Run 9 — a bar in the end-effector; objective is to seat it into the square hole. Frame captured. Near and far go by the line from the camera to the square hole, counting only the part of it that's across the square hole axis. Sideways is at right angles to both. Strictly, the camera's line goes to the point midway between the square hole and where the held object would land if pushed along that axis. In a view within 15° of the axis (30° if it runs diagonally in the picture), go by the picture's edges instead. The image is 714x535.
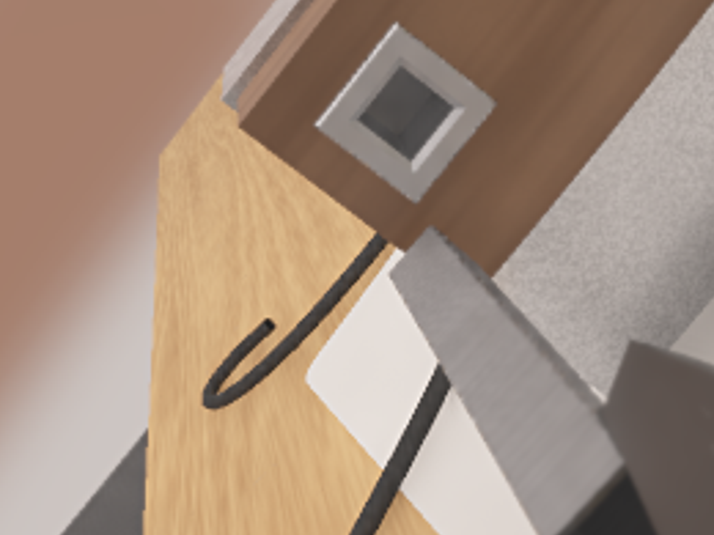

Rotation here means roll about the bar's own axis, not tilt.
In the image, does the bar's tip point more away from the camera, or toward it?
away

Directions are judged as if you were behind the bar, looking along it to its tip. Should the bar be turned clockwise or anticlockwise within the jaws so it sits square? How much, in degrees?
anticlockwise, 24.3°

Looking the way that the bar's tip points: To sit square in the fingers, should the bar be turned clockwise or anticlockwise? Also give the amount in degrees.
anticlockwise, 24.3°

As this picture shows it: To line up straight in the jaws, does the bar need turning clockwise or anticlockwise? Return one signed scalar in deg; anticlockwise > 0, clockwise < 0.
24.3
